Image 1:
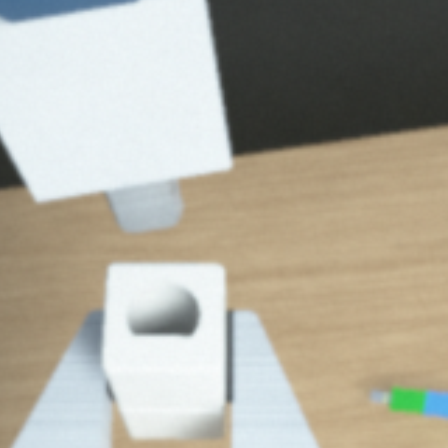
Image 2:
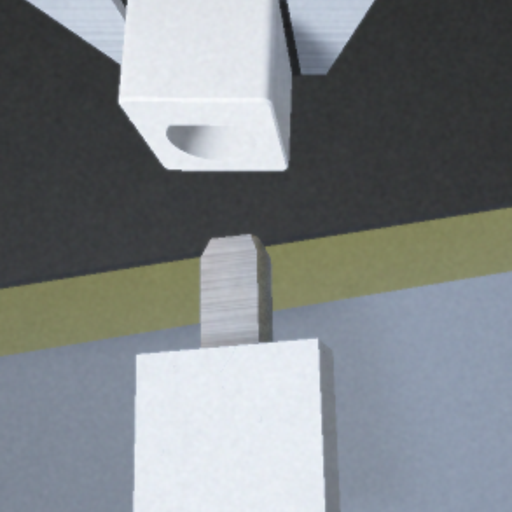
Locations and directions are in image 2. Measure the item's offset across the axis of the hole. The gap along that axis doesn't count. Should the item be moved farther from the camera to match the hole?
No

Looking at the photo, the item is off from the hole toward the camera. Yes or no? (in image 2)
No

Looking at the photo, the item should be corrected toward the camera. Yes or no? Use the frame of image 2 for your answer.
Yes

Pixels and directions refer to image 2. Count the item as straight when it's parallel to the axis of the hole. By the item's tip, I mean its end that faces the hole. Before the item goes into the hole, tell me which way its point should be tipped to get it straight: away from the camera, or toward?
Toward

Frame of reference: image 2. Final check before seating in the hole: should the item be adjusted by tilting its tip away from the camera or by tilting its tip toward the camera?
It should be adjusted by tilting its tip 3° toward the camera.

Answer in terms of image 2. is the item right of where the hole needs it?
yes

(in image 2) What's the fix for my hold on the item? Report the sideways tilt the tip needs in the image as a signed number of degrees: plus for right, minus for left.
3°

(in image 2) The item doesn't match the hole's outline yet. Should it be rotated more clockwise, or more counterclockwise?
It should be rotated more clockwise.

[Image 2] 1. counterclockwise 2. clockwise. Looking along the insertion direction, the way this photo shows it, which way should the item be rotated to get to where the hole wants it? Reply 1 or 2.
2
